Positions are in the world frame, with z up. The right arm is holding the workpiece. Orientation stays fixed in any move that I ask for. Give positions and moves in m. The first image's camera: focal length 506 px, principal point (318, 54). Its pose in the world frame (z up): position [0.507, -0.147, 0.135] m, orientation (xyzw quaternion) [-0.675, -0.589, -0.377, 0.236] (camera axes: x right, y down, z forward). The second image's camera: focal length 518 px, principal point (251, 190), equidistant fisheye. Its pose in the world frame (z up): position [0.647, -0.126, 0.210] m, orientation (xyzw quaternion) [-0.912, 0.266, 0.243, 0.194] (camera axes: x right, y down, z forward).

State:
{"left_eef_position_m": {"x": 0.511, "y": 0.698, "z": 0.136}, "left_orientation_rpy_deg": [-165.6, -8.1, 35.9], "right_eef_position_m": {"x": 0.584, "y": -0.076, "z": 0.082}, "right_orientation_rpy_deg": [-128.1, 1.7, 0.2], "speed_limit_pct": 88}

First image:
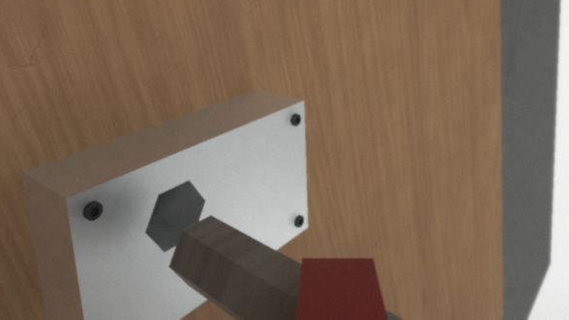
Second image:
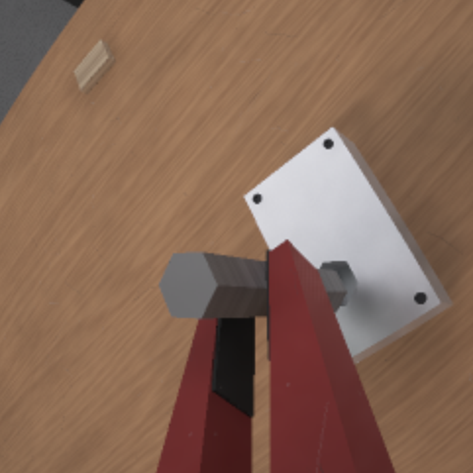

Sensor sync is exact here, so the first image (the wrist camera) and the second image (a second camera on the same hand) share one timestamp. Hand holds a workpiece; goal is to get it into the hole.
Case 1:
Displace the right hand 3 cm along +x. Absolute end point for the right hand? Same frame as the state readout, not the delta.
{"x": 0.614, "y": -0.076, "z": 0.082}

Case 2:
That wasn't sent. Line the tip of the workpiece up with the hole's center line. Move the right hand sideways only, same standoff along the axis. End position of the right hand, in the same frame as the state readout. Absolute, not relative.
{"x": 0.583, "y": -0.070, "z": 0.082}
